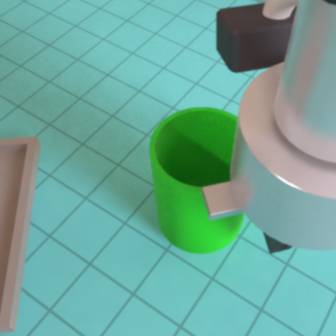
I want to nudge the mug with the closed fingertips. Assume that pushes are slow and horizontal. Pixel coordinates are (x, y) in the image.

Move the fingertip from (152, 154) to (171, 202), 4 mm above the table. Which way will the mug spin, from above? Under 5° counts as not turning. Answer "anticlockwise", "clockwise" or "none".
anticlockwise
